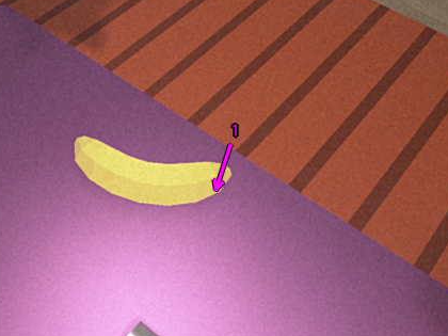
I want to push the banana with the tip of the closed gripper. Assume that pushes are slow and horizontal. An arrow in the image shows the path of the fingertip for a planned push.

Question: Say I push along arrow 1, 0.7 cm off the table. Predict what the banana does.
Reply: It slides, and turns clockwise by about 20° (seen from above).
